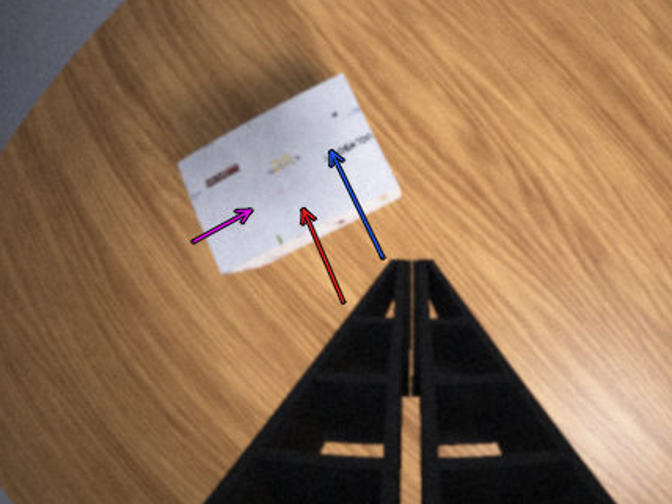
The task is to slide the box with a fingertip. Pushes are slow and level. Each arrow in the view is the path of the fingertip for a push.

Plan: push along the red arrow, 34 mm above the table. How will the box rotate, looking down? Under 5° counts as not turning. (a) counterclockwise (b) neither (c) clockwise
b
